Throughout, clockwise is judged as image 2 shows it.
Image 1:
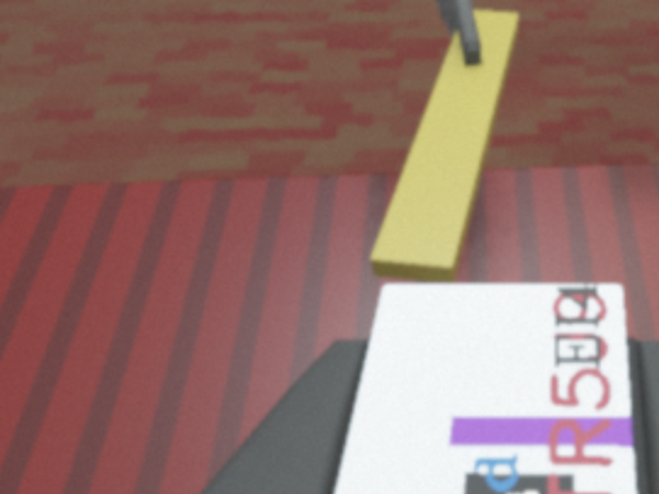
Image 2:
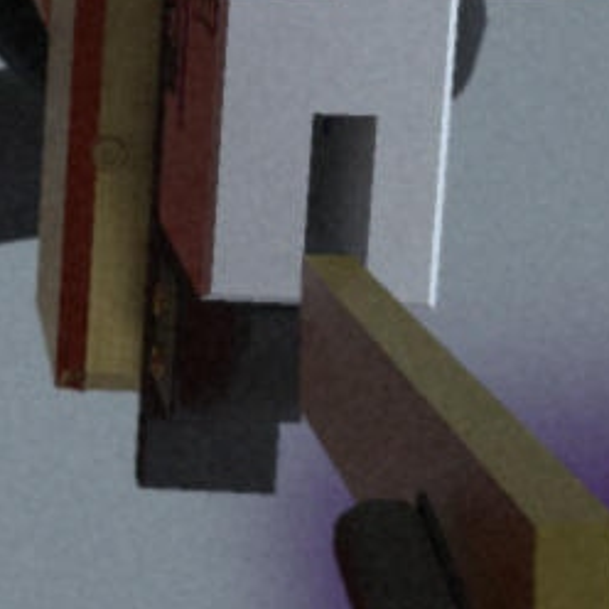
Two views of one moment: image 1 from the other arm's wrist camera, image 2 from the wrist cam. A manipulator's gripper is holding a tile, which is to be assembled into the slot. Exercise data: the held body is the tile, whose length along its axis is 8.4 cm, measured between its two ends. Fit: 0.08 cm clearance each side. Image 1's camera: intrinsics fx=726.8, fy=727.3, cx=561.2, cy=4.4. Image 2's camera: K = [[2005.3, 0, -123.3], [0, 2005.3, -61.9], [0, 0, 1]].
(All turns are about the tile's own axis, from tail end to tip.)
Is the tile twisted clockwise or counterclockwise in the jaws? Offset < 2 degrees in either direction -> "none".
none
